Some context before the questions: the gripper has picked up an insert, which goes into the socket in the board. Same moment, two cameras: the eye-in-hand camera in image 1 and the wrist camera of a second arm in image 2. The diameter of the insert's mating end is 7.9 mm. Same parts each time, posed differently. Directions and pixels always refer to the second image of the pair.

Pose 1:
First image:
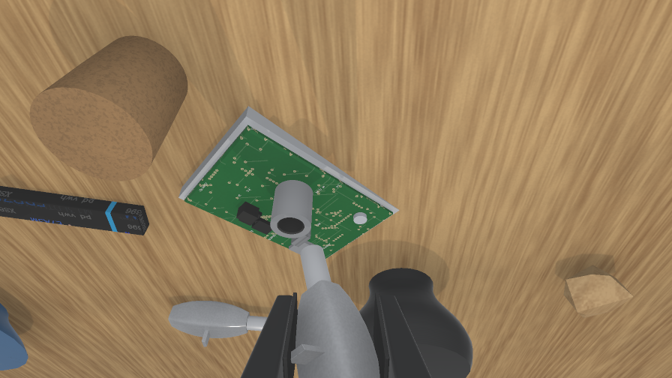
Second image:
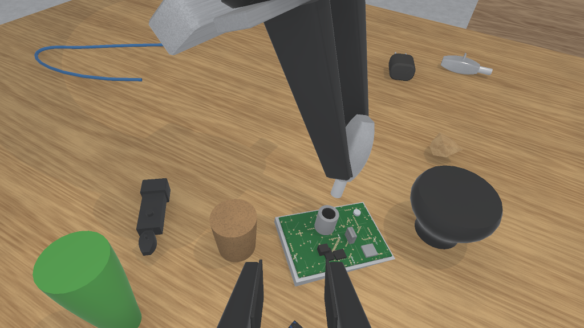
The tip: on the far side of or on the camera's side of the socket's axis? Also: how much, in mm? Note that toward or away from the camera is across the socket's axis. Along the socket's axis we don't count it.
8 mm to the far side

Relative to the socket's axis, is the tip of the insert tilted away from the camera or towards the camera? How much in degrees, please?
13° towards

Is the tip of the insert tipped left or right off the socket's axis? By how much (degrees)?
2° left
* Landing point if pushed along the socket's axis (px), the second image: [332, 205]
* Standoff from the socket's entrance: 12 mm

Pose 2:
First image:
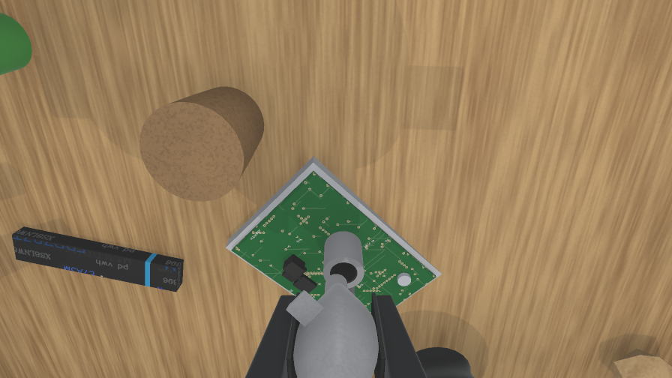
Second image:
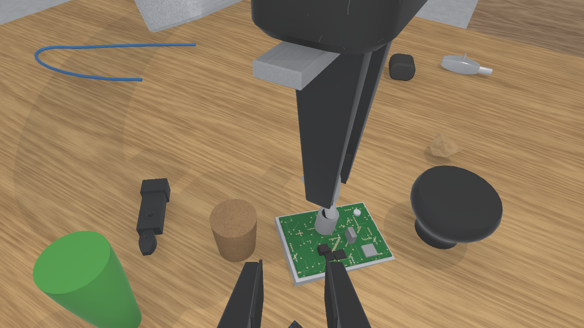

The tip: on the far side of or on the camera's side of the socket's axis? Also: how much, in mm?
3 mm to the camera's side

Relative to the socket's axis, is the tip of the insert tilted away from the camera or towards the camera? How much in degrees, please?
4° towards

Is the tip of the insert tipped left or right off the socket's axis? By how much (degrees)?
20° right
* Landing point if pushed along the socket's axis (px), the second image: [330, 217]
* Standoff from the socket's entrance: 3 mm

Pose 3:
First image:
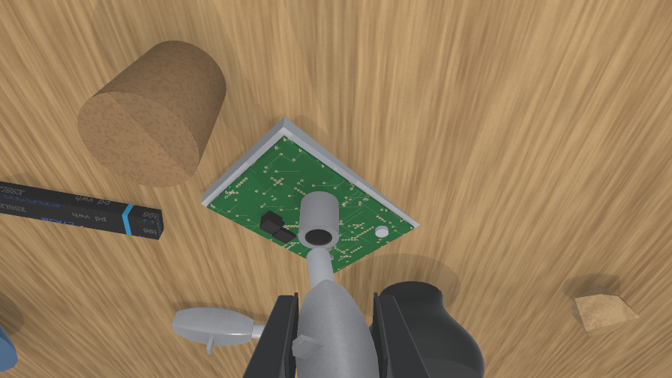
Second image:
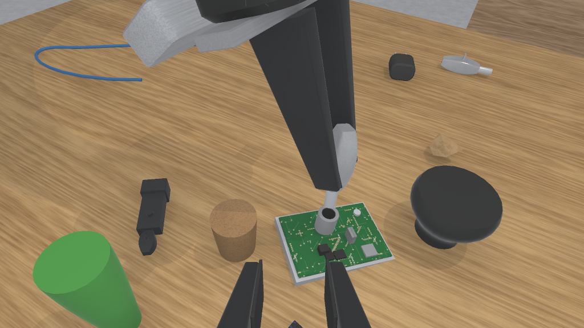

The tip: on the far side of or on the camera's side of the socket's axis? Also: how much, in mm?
0 mm

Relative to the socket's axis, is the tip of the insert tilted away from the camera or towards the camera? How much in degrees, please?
11° towards

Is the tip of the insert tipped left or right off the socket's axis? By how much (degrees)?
5° right
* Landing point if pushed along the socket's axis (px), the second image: [327, 212]
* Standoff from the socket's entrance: 9 mm
